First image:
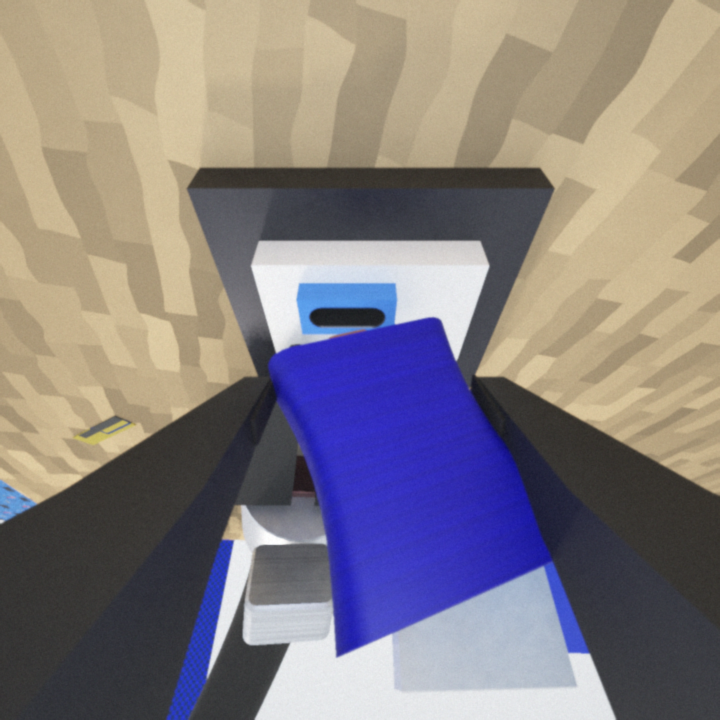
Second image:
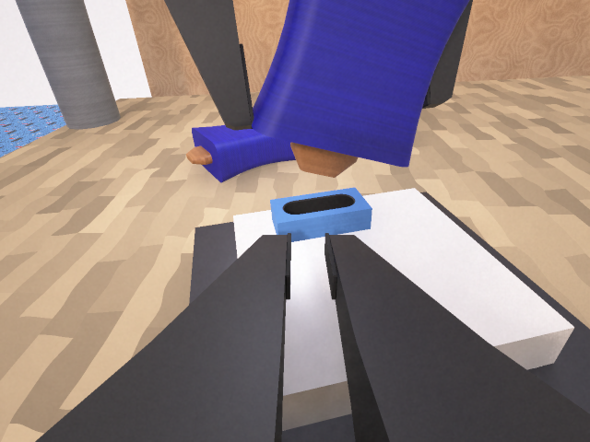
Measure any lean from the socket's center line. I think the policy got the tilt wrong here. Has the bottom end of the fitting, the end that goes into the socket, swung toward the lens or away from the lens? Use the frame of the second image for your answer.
toward
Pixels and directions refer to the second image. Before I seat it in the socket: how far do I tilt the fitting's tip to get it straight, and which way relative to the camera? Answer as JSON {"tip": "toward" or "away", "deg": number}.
{"tip": "away", "deg": 6}
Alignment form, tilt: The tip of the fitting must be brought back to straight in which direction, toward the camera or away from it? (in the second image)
The tip must be brought back 6° away from the camera.
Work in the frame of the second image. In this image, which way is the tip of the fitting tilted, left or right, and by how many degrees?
Left, 18 degrees
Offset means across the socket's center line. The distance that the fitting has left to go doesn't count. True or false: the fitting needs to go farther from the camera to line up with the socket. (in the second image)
False
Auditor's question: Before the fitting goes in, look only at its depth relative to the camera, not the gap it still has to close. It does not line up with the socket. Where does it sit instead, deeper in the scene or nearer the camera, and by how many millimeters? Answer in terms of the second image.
Deeper in the scene, 2.6 mm
